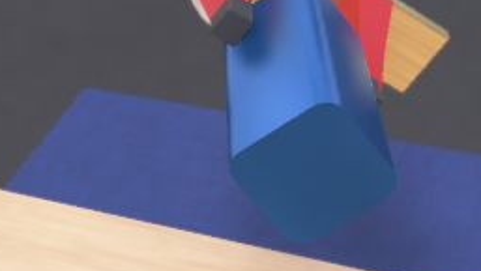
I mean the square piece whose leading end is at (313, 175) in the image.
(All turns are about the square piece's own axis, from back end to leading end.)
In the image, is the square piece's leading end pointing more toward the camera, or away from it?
toward
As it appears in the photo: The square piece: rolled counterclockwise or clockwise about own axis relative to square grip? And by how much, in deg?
20° clockwise
